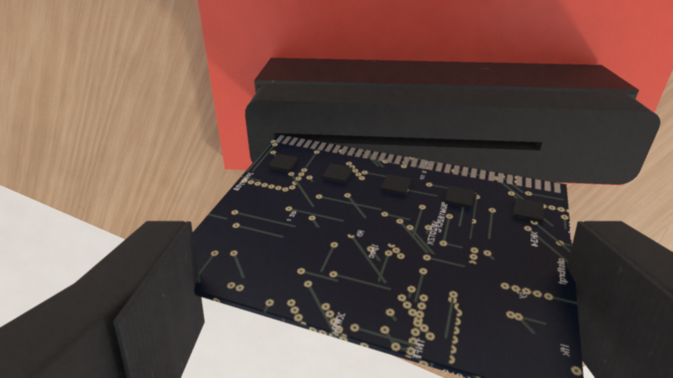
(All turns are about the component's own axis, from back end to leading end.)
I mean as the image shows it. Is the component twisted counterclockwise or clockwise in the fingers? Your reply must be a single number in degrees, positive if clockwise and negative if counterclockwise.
-2

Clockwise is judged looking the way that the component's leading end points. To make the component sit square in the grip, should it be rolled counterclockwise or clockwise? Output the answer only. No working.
clockwise

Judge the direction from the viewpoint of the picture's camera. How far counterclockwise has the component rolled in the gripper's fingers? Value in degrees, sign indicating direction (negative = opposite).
+2

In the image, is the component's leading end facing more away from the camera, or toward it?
away
